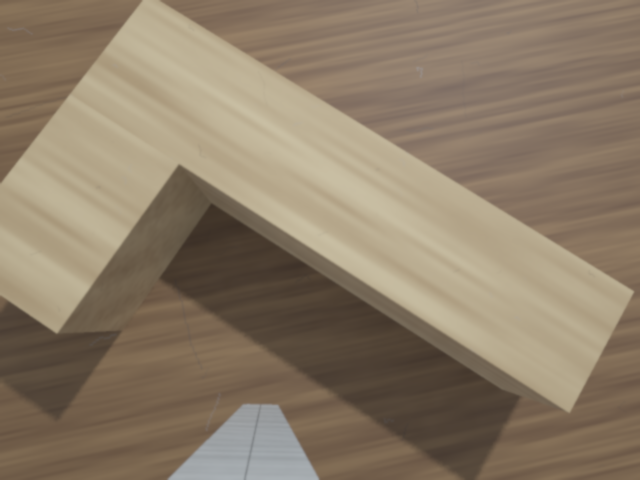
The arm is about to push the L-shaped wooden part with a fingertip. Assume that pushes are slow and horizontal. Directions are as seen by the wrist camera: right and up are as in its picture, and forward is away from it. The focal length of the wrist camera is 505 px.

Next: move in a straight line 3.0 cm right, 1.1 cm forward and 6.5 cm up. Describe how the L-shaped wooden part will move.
It slides, and turns counterclockwise by about 35° (seen from above).

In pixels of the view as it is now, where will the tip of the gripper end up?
[393, 125]

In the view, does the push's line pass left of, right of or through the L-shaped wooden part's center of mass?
Right of it
